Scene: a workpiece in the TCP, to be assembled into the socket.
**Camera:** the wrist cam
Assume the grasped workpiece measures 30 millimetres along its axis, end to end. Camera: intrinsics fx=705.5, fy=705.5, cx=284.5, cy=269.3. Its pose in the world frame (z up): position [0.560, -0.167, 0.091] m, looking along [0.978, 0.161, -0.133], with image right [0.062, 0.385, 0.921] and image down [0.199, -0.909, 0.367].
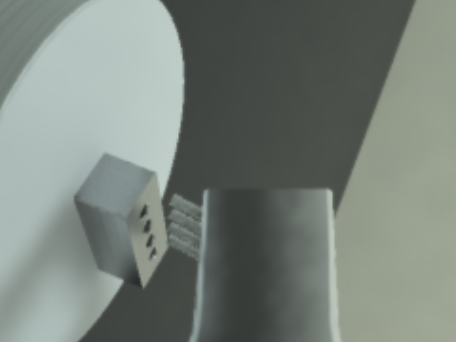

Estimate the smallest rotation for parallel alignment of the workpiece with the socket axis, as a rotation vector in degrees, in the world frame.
[-5, -7, 0]
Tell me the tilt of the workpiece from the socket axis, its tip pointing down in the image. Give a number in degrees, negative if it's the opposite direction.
-6
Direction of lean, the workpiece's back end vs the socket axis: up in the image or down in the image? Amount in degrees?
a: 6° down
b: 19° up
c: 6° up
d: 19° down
a
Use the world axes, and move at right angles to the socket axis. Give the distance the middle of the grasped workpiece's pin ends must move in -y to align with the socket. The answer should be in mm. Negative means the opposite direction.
3.4
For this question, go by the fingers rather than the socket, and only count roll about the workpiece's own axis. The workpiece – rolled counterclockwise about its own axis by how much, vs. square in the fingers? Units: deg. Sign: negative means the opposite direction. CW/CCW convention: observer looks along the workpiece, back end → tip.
0
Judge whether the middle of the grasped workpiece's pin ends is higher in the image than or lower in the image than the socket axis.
Higher
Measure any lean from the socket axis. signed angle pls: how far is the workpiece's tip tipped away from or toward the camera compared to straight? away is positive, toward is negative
-6°
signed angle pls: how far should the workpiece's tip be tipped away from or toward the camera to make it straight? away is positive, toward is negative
+6°
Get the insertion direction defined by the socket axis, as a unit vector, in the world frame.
[0.00, 0.00, -1.00]
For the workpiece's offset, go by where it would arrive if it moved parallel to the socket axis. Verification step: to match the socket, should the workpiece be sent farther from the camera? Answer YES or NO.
YES
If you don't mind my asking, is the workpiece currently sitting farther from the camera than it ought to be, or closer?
closer
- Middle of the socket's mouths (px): (149, 234)
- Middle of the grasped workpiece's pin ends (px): (170, 220)
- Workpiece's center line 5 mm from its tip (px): (194, 232)
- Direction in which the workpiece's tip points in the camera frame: [-0.88, -0.47, 0.03]
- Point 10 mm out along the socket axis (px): (197, 253)
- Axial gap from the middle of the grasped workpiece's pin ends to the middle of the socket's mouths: 3.8 mm
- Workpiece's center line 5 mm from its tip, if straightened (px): (195, 229)
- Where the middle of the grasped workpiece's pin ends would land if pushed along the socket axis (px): (152, 212)
